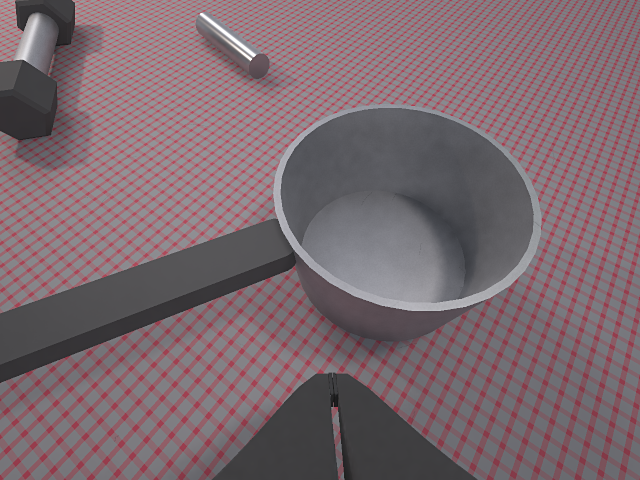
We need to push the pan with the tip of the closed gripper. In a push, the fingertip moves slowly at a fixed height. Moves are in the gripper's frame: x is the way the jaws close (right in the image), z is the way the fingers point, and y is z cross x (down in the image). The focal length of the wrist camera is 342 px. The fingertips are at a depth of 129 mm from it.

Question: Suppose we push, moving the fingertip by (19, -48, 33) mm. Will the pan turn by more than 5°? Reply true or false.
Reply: false
